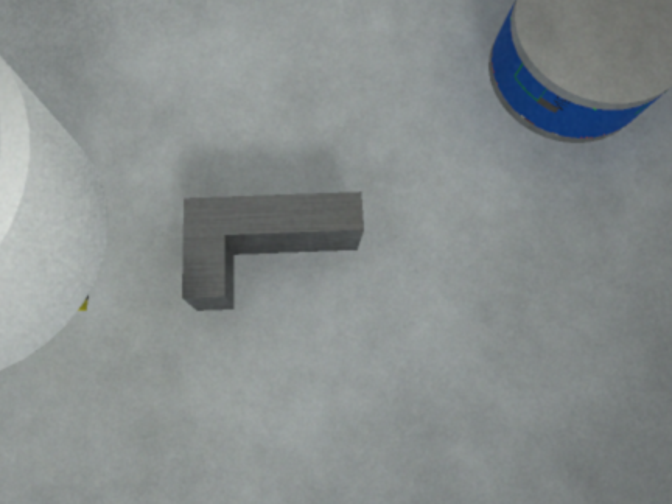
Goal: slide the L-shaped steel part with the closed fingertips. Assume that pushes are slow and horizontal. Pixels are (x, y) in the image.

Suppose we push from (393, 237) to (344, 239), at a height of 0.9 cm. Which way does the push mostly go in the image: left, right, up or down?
left

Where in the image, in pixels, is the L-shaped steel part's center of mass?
(258, 238)

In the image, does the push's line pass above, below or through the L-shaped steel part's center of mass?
Through it

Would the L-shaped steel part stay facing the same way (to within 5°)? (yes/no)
yes
